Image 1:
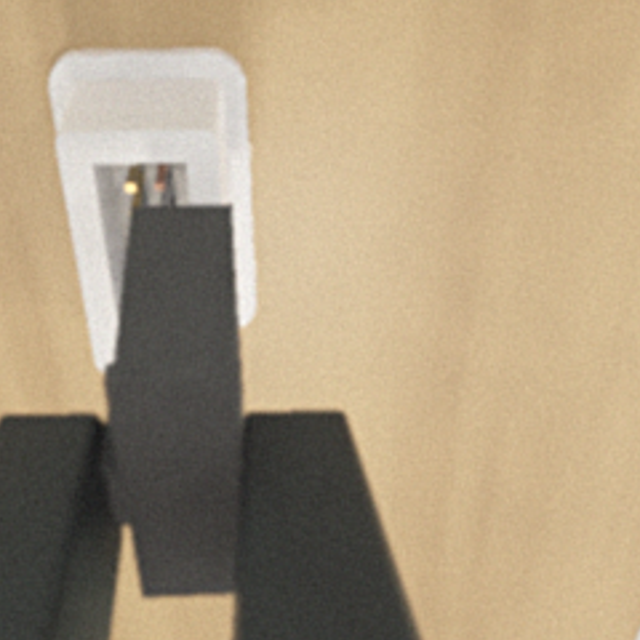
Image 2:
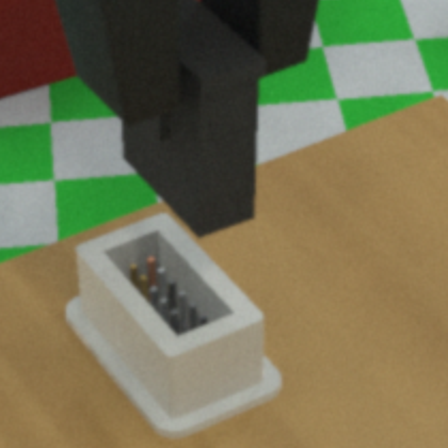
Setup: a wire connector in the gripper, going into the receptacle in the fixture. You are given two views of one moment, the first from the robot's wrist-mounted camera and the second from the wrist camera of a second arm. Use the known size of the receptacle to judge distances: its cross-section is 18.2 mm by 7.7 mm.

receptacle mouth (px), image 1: (151, 262)
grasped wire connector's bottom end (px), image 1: (192, 307)
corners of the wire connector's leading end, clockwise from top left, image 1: (131, 204), (232, 201), (244, 395), (157, 398)
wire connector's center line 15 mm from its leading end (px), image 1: (187, 428)
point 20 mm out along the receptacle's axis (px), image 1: (128, 404)
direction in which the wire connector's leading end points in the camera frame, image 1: [-0.04, -0.74, 0.67]
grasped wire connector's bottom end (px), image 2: (187, 189)
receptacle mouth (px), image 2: (167, 281)
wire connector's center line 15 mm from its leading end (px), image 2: (187, 83)
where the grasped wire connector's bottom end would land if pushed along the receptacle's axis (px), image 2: (189, 258)
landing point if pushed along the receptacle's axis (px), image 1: (199, 238)

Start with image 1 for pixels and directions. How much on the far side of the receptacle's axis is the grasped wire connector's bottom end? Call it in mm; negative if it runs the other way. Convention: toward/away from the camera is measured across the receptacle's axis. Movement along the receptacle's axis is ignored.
-3.2

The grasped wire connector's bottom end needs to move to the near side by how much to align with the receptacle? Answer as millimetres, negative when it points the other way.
-3.2

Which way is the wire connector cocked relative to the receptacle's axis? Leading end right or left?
left
